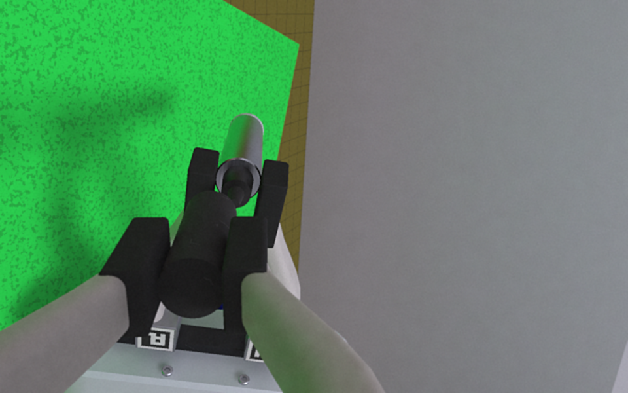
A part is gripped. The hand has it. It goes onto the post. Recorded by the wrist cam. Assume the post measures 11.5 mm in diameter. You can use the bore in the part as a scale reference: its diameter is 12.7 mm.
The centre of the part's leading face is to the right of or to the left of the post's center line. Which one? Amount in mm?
6 mm left
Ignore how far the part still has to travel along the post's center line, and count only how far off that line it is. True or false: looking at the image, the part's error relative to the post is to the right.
False
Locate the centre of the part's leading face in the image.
(211, 214)
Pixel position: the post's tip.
(234, 204)
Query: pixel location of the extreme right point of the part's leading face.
(236, 219)
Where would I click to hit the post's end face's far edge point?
(233, 208)
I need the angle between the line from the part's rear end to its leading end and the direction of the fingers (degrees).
0
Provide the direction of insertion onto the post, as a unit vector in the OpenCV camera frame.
[-0.08, -0.33, 0.94]
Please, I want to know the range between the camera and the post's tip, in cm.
18.4 cm
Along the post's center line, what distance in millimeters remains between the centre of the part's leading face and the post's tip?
11 mm
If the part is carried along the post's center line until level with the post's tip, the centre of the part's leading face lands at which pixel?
(214, 201)
